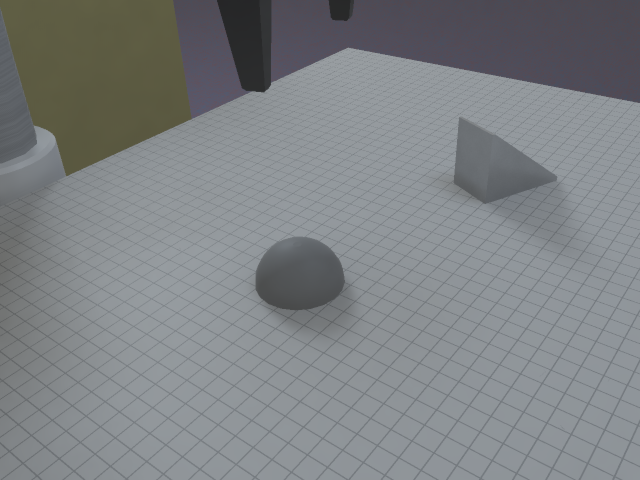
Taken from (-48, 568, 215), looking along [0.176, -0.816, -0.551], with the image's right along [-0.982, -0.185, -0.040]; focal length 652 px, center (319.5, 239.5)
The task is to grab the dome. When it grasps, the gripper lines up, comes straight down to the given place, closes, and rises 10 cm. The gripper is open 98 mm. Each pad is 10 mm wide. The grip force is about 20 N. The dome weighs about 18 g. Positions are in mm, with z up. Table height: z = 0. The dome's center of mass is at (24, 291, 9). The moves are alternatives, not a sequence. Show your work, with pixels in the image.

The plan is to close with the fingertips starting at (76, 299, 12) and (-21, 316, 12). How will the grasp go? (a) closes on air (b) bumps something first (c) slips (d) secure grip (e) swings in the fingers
Open fingertips: (202, 263) and (376, 298)
Their height above the table: 12 mm
Way in: clear.
The fingers overlap it by 9 mm from their tips.
They meet a corner or a slope.
That's too steep for friction to hold.
Answer: c

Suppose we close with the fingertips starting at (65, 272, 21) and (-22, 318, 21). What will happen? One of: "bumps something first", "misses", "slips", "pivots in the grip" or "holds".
Open fingertips: (233, 226) and (377, 288)
Their height above the table: 21 mm
Way in: clear.
The fingers overlap it by 4 mm from their tips.
They meet a corner or a slope.
That's too steep for friction to hold.
Answer: slips
